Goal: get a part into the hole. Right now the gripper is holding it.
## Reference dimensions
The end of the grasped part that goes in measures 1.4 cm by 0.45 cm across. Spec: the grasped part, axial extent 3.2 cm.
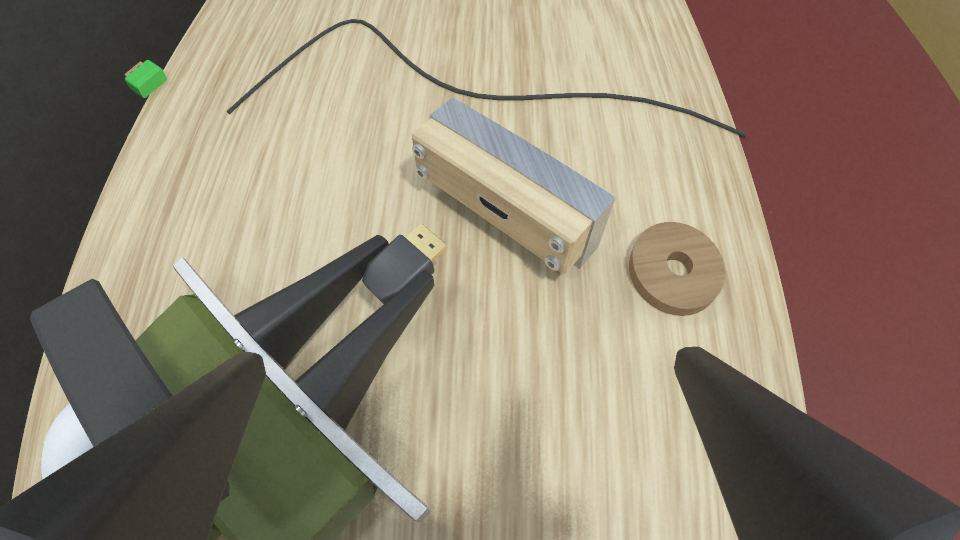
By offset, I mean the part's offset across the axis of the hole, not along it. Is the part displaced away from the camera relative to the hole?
Yes
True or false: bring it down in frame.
True
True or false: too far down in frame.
False
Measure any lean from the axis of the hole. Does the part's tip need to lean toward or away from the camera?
It needs to lean away from the camera.
